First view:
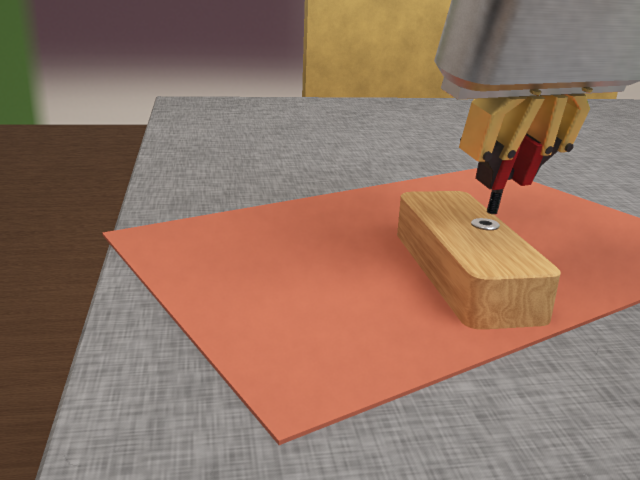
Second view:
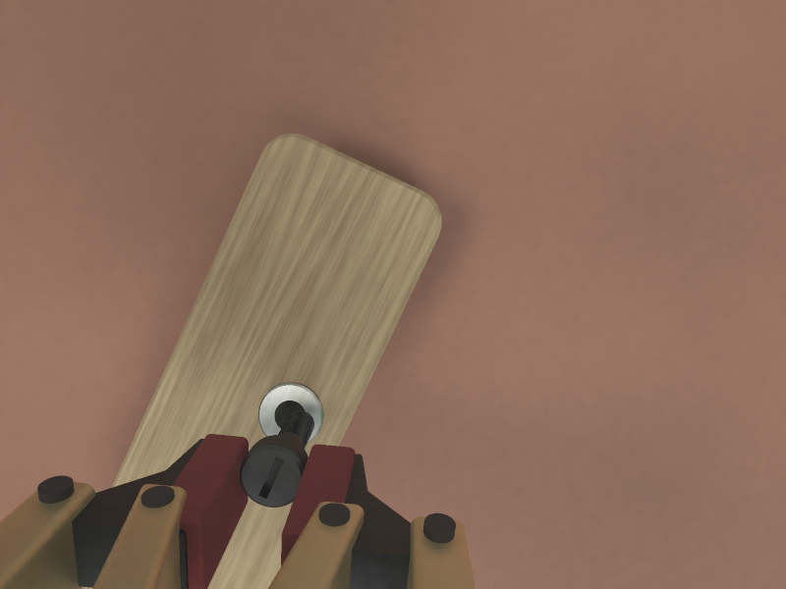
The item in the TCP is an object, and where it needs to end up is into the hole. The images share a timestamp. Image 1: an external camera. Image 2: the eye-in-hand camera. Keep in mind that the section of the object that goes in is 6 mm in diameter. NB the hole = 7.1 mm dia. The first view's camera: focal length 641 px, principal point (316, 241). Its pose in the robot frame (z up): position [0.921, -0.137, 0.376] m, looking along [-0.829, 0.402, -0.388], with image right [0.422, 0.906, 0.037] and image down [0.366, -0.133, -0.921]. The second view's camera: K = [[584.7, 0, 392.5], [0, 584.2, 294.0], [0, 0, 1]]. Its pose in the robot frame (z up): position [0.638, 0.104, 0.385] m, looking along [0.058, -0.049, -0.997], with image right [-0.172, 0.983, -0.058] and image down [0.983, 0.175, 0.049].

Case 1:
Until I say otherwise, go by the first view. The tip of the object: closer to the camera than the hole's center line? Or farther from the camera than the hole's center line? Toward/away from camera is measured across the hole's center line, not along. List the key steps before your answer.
The first view: tip at (491, 212), hole at (485, 222)
The second view: tip at (301, 423), hole at (290, 416)
Let g be the gap along the axis, d the offset away from the first view's camera, and s the offset to the right in the first view
s ≈ 2.3 mm
In the first view it looks 5.8 mm out along the axis: 0.94 g + 0.34 d = 5.8
In the second view it looks -0.5 mm out along the axis: 0.33 g - 0.93 d + 0.16 s = -0.5
Solving: g = 5.2 mm, d = 2.8 mm
=> farther

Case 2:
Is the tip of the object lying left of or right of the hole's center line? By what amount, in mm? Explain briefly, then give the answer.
Tip at (491, 212), hole at (485, 222)
Gap along the axis ≈ 5.2 mm
Pushed straight in, it lands at (490, 221)
Its miss has a component of 4.6 px right
Scale that way ≈ 1.97 px/mm
Offset = 4.6 / 1.97 = 2.3 mm
=> 2.3 mm right

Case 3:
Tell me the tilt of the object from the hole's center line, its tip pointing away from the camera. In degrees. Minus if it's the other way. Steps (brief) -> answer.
Tip at (491, 212)
10 mm back along its center line: (496, 194)
If it were straight, that would be at (494, 194)
The difference has a component of 0.3 px closer to the camera
At about 0.58 px/mm, that's 0.3 / 0.58 = 0.5 mm
Its rear end leans asin(0.5 / 10) = 3° that way, so its tip points farther from the camera
=> 3

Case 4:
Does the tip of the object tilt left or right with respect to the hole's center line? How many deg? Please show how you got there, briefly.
Tip at (491, 212)
10 mm back along its center line: (496, 194)
If it were straight, that would be at (494, 194)
The difference has a component of 1.7 px right
At about 2.0 px/mm, that's 1.7 / 2.0 = 0.8 mm
Its rear end leans asin(0.8 / 10) = 5° that way, so its tip points left
=> 5 deg left

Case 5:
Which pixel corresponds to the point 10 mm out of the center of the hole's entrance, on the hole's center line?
(488, 204)

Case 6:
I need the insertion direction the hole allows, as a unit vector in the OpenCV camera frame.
[-0.04, 0.92, 0.39]

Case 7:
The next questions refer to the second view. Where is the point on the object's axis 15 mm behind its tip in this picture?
(285, 452)

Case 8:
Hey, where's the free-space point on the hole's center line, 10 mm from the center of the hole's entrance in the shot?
(278, 428)

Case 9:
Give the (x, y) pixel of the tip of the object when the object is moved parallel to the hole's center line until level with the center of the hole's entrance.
(306, 417)
